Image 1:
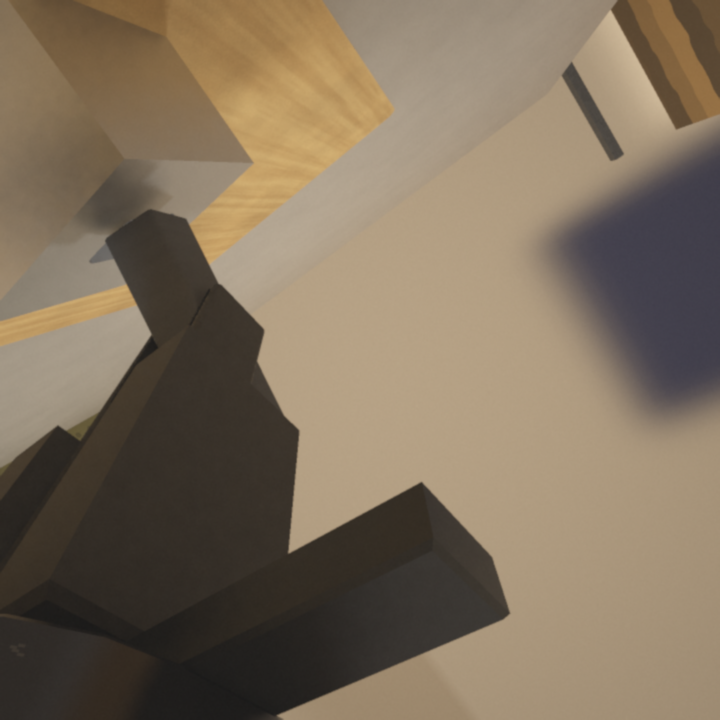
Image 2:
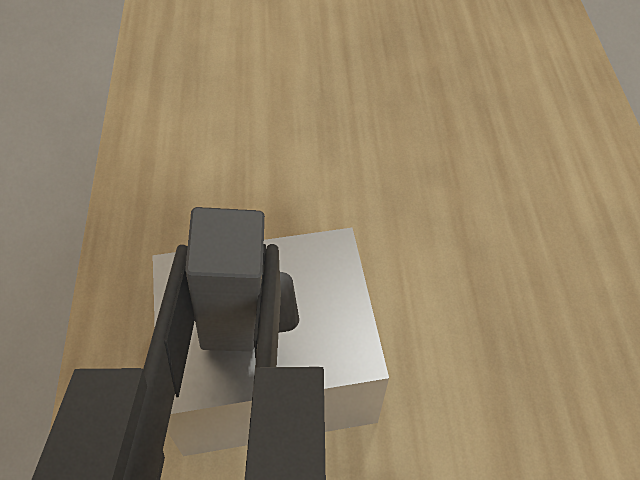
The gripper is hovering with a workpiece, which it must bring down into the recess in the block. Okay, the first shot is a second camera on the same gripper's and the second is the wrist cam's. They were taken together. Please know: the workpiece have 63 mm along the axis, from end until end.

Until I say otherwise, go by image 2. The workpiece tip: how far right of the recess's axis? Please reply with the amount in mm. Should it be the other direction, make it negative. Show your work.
Tip at (228, 325), recess at (262, 304)
Gap along the axis ≈ 3.4 mm
Pushed straight in, it lands at (229, 329)
Its miss has a component of 37.1 px left
Scale that way ≈ 3.19 px/mm
Offset = 37.1 / 3.19 = 11.6 mm
Final answer: -11.6
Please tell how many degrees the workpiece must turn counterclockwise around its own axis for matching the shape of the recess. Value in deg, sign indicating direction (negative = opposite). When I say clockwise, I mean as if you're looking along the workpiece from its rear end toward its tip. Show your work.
Across its tip, its midline runs from (203, 324) to (253, 326)
Matched to the recess, that would run from (203, 328) to (253, 322)
So it's rolled about 9° clockwise
Final answer: 9
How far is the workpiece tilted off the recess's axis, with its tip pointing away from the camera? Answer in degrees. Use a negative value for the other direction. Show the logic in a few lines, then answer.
Tip at (228, 325)
50 mm back along its center line: (226, 263)
If it were straight, that would be at (204, 233)
The difference has a component of 31.2 px towards the camera
At about 3.45 px/mm, that's 31.2 / 3.45 = 9.0 mm
Its rear end leans asin(9.0 / 50) = 10° that way, so its tip points away from the camera
Final answer: 10
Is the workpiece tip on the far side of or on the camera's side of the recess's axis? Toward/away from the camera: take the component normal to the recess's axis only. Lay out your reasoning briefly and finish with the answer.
Image 2: tip at (228, 325), recess at (262, 304)
Image 1: tip at (146, 227), recess at (133, 238)
Let g be the gap along the axis, d the offset away from image 2's camera, and s the offset to the right in image 2
s ≈ -11.6 mm
In image 2 it looks -4.7 mm out along the axis: 0.47 g + 0.88 d + 0.05 s = -4.7
In image 1 it looks -0.5 mm out along the axis: 0.96 g + 0.22 d + 0.2 s = -0.5
Solving: g = 3.4 mm, d = -6.5 mm
Final answer: camera's side
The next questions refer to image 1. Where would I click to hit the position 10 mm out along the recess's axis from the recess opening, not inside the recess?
(155, 267)
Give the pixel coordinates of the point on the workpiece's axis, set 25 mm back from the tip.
(188, 312)
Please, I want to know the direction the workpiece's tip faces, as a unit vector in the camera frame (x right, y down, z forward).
[-0.44, -0.90, -0.02]
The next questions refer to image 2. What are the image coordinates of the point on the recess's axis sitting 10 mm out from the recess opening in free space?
(260, 288)
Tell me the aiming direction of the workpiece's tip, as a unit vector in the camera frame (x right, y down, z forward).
[-0.12, 0.42, 0.90]
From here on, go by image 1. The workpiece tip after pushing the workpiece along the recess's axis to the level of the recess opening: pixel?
(138, 217)
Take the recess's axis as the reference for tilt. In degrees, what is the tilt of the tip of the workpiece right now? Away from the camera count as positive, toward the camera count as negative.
+5°
